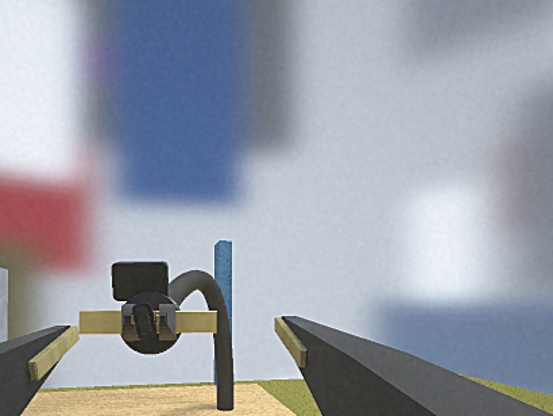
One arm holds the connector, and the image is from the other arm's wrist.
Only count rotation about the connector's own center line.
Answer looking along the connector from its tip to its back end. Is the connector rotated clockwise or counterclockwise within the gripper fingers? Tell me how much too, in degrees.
12° counterclockwise
